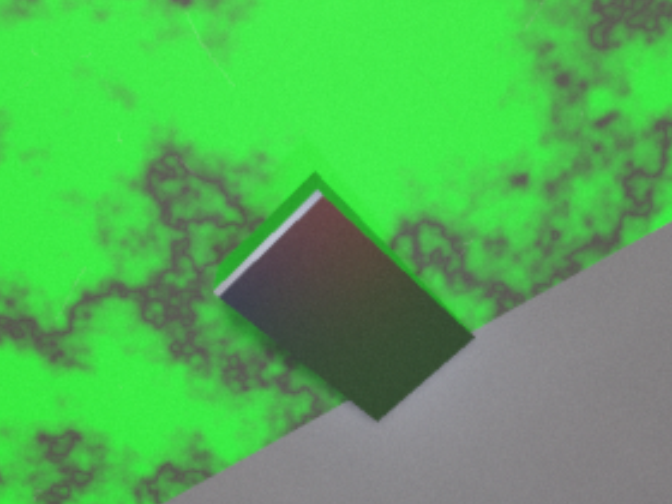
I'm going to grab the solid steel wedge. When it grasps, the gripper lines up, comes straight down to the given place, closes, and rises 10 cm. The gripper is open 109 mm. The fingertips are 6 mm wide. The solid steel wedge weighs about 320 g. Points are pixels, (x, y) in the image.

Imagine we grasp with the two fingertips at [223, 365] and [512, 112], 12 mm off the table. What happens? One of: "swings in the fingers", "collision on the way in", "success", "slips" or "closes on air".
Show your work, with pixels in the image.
Way in: clear.
The fingers overlap it by 7 mm from their tips.
Width at the pads: 40 mm
Once gripped, the pads press on it head-on.
Weight: about 320 g
Center of mass: [327, 288], 4 mm horizontally from the middle of where it's gripped
The pads can hold that.
Answer: success
